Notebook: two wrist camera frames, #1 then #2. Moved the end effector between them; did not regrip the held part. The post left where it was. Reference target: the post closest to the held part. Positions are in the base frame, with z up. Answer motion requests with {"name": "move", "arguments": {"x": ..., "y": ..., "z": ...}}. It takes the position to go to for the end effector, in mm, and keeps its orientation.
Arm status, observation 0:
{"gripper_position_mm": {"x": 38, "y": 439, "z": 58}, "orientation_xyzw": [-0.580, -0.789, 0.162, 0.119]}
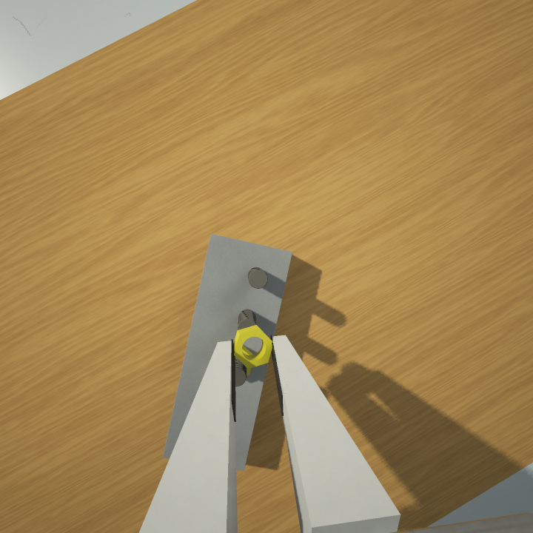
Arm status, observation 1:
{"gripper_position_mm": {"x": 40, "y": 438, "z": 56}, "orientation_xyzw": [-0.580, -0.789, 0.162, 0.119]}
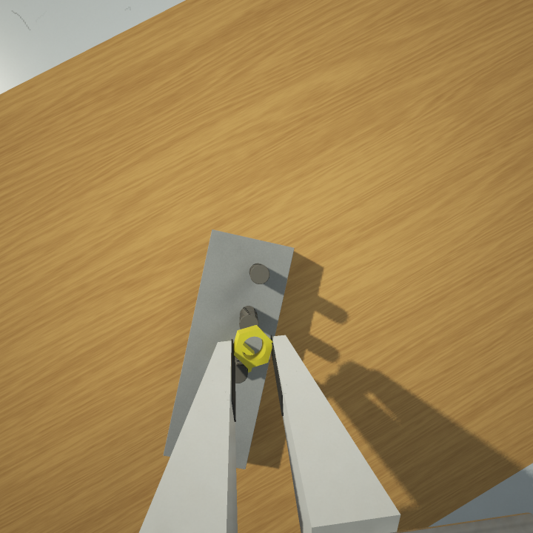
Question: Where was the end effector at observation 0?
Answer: {"x": 38, "y": 439, "z": 58}
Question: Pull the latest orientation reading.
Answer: [-0.580, -0.789, 0.162, 0.119]
